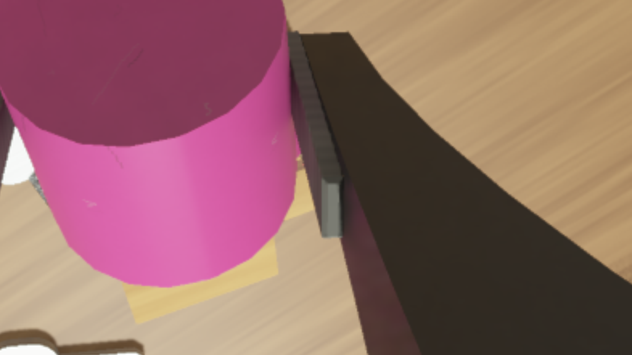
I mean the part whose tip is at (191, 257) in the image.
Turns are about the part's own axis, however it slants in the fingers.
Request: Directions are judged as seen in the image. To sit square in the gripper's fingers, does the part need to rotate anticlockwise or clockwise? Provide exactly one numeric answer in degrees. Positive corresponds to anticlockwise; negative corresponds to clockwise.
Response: -16
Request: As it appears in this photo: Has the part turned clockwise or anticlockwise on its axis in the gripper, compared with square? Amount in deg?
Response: 16° anticlockwise
